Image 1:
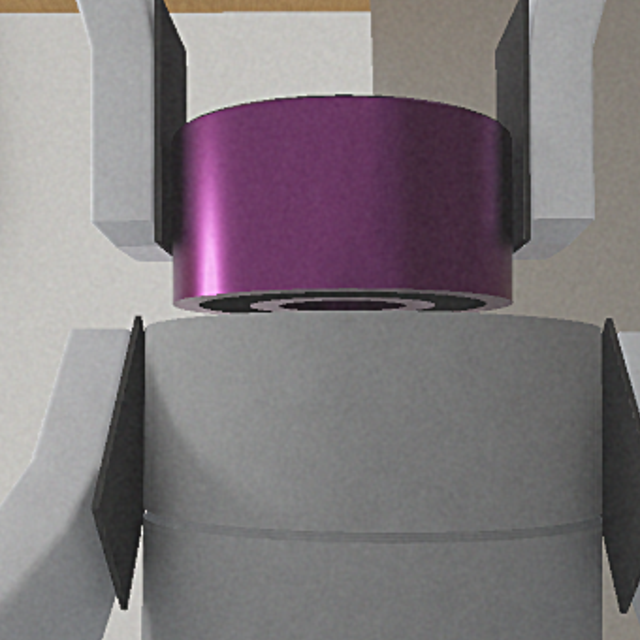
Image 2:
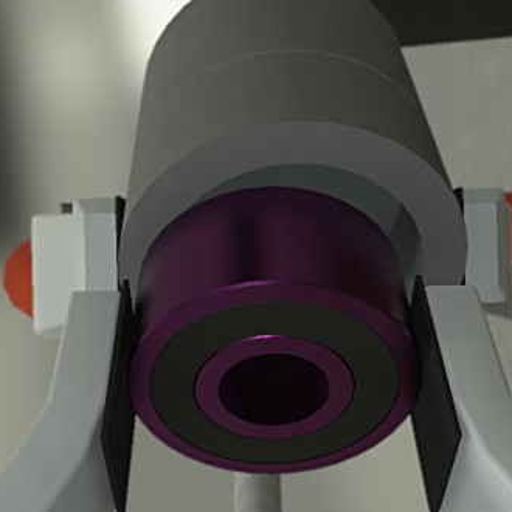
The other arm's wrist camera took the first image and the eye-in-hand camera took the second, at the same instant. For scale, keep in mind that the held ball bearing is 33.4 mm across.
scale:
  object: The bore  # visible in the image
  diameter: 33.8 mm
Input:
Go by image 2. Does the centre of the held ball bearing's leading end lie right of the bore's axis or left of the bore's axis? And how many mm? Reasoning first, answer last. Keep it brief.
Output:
Leading end at (269, 294), bore at (291, 275)
Gap along the axis ≈ 2.5 mm
Pushed straight in, it lands at (268, 281)
Its miss has a component of 23.6 px left
Scale that way ≈ 7.74 px/mm
Offset = 23.6 / 7.74 = 3.0 mm
Answer: left, 3.0 mm
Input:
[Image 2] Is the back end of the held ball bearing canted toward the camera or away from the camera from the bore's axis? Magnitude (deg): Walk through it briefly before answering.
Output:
Leading end at (269, 294)
10 mm back along its center line: (271, 351)
If it were straight, that would be at (272, 350)
The difference has a component of 0.9 px away from the camera
At about 5.84 px/mm, that's 0.9 / 5.84 = 0.2 mm
Its back end leans asin(0.2 / 10) = 1° that way, so its leading end points toward the camera
Answer: away, 1 degree
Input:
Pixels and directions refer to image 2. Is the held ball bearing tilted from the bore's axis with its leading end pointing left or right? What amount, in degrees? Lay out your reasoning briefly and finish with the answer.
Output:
Leading end at (269, 294)
10 mm back along its center line: (271, 351)
If it were straight, that would be at (272, 350)
The difference has a component of 1.1 px left
At about 8.44 px/mm, that's 1.1 / 8.44 = 0.1 mm
Its back end leans asin(0.1 / 10) = 1° that way, so its leading end points right
Answer: right, 1 degree
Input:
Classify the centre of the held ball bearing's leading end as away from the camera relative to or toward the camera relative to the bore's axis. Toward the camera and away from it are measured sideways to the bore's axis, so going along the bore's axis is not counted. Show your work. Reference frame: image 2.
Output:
Image 2: leading end at (269, 294), bore at (291, 275)
Image 1: leading end at (342, 306), bore at (372, 332)
Let g be the gap along the axis, d the offset away from image 2's camera, and s the offset to the right in image 2
s ≈ -3.0 mm
In image 2 it looks 2.1 mm out along the axis: 0.66 g + 0.76 d + 0.02 s = 2.1
In image 1 it looks 2.6 mm out along the axis: 1.0 g + 0.08 d - 0.01 s = 2.6
Solving: g = 2.5 mm, d = 0.7 mm
Answer: away
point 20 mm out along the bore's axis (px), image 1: (373, 135)
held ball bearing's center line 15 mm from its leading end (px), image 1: (341, 156)
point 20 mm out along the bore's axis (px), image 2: (303, 392)
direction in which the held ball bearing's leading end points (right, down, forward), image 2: [0.01, -0.70, 0.72]
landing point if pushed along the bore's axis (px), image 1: (342, 331)
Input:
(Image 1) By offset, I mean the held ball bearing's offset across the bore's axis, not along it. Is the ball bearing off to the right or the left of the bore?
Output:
It's off to the left.
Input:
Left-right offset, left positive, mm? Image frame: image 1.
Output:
3.0 mm
